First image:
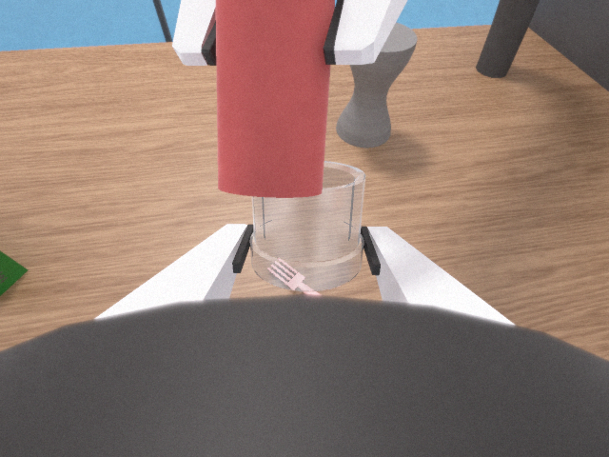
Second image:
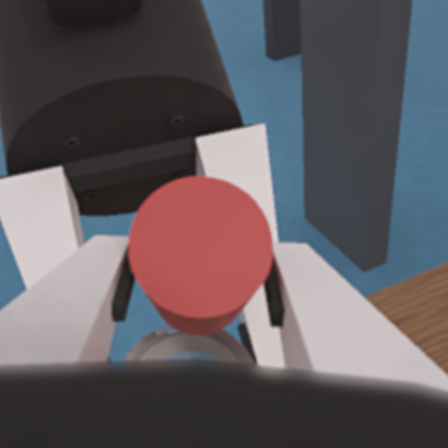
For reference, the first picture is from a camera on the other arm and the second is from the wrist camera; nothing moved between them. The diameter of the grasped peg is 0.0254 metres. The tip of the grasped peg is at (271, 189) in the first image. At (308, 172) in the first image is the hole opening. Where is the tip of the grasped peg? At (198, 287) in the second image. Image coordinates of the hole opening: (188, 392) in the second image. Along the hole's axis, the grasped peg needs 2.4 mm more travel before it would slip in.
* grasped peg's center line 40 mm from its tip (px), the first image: (276, 5)
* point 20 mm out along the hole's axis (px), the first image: (309, 106)
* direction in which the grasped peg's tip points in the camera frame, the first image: [-0.06, 0.97, 0.25]
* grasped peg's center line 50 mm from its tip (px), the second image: (200, 247)
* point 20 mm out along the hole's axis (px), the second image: (187, 378)
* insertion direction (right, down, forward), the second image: [-0.02, 0.39, 0.92]
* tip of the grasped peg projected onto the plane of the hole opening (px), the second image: (198, 290)
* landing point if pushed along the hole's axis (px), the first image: (271, 198)
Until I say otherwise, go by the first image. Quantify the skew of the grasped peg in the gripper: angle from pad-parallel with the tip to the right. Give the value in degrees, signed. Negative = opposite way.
0.1
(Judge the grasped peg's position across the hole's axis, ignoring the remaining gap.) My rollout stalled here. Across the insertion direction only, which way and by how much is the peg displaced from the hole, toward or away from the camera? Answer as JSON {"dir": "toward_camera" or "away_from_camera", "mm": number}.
{"dir": "toward_camera", "mm": 24.9}
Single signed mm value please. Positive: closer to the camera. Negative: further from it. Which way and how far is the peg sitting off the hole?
24.9
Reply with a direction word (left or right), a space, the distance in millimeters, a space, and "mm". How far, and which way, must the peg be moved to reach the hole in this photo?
right 10.4 mm
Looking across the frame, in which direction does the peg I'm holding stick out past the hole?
To the left.
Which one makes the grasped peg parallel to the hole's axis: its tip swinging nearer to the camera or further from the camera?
further
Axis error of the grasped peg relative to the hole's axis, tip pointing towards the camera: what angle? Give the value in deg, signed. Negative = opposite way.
10.2
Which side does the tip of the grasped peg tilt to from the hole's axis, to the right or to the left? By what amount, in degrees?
left, 2.9 degrees
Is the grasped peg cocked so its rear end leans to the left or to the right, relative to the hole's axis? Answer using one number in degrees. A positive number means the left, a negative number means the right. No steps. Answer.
-2.9
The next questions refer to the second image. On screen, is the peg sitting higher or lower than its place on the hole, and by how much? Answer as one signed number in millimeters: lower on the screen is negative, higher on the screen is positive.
+26.9 mm
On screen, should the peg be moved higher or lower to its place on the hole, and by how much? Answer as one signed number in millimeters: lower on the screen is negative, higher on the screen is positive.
-26.9 mm
